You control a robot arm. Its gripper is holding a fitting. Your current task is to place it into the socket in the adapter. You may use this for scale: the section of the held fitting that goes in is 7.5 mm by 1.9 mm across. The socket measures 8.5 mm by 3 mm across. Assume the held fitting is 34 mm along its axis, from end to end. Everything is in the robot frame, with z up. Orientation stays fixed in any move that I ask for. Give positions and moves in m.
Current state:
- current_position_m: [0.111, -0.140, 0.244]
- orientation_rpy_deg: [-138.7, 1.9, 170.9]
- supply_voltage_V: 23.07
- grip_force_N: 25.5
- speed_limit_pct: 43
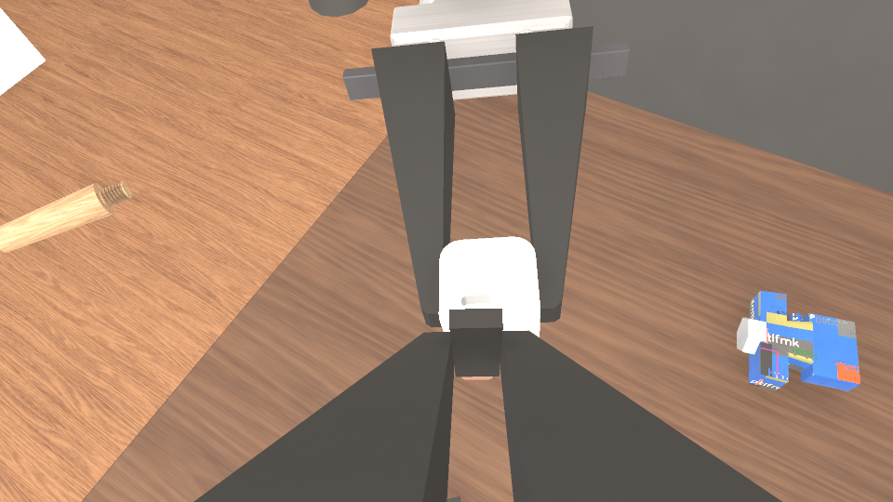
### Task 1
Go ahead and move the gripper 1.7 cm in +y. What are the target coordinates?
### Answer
[0.111, -0.123, 0.244]

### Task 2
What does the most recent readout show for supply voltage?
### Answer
23.07 V
